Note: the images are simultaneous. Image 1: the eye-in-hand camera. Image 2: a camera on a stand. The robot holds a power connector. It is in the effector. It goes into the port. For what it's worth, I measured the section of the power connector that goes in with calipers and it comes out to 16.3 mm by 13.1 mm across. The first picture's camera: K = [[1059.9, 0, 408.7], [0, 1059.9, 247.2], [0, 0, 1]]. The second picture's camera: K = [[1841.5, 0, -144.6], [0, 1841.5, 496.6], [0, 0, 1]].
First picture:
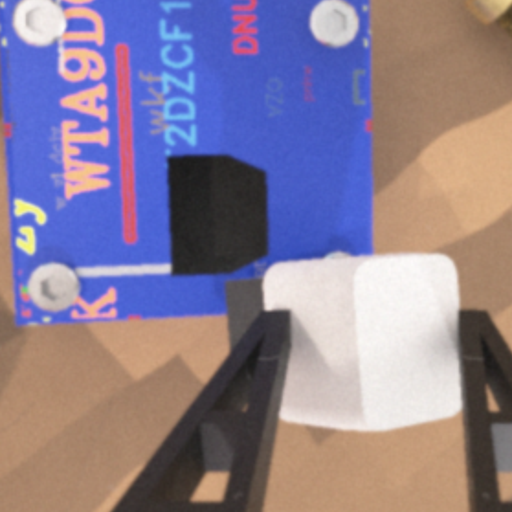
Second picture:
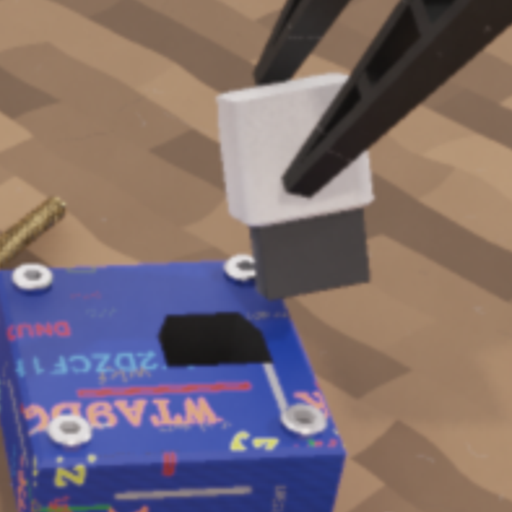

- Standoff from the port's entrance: 5.2 mm
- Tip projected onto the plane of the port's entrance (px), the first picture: (266, 327)
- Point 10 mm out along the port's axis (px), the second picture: (219, 287)
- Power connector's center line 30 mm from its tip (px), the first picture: (402, 339)
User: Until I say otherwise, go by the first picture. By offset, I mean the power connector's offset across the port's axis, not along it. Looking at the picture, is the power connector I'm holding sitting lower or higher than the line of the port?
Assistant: lower
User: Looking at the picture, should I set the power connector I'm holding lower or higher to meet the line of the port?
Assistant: higher
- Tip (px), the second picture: (308, 285)
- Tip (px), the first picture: (269, 335)
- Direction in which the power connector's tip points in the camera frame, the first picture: [-0.62, 0.05, 0.78]
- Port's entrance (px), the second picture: (211, 338)
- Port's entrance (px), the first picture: (218, 214)
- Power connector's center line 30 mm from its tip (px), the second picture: (286, 98)
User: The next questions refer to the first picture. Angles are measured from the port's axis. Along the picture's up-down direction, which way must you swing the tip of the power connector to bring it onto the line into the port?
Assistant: Upward
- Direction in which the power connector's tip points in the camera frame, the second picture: [0.18, 0.94, 0.27]
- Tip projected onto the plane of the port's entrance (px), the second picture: (303, 311)
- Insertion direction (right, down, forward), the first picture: [-0.21, -0.13, 0.97]
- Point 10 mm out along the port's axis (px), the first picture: (221, 222)
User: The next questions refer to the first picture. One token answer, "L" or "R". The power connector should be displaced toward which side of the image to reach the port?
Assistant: L
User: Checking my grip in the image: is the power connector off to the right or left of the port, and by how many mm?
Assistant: Right, 6.3 mm
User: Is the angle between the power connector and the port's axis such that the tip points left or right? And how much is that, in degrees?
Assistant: Left, 26 degrees
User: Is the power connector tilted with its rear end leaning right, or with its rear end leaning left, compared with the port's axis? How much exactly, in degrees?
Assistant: Right, 26 degrees
